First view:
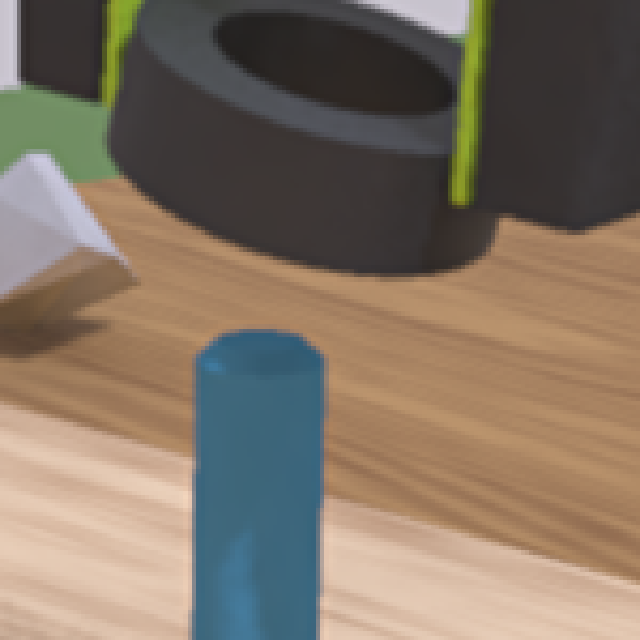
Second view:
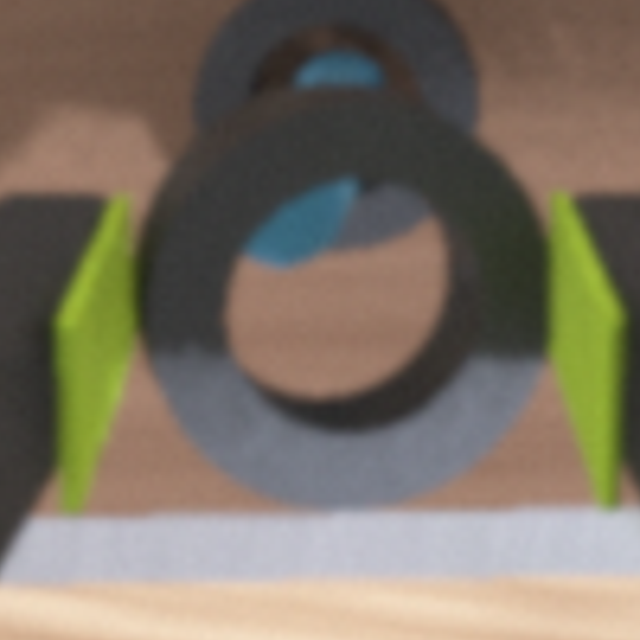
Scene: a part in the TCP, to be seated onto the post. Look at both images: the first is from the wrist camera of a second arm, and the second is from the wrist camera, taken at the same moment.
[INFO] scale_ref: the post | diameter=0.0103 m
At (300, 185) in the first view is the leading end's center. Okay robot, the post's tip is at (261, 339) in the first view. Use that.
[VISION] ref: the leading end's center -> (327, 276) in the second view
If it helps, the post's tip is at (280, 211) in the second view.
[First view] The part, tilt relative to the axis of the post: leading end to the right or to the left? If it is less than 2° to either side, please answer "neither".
Left
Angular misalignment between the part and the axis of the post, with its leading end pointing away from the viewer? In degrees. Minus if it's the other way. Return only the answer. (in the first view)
10.9
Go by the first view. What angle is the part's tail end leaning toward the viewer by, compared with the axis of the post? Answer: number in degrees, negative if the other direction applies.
10.9
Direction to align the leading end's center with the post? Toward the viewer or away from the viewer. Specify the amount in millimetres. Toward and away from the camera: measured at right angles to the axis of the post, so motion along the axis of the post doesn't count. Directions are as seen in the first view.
Away, 4.9 mm
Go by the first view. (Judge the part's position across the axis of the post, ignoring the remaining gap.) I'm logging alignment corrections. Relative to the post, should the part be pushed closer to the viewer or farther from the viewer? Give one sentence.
It should be pushed farther from the viewer.
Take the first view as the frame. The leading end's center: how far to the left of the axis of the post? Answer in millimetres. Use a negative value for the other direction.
-2.8
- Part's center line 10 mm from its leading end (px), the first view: (334, 65)
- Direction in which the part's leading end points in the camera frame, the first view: [-0.26, 0.89, 0.37]
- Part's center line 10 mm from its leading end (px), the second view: (356, 308)
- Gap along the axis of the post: 13.3 mm
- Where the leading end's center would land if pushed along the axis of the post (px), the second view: (342, 239)
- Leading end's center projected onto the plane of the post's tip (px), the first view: (296, 356)
